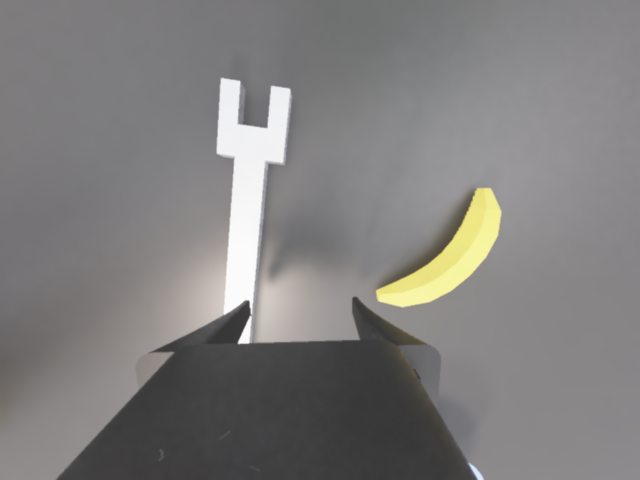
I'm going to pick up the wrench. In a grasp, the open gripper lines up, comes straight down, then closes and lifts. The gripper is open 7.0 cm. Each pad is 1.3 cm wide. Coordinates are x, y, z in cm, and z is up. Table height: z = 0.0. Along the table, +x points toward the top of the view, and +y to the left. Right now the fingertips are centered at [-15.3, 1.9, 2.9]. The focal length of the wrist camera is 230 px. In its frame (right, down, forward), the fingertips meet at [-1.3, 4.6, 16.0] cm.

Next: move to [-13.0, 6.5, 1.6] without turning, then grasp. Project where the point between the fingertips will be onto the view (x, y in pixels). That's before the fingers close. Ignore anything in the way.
[238, 269]

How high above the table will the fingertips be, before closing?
1.6 cm

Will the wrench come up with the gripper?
No
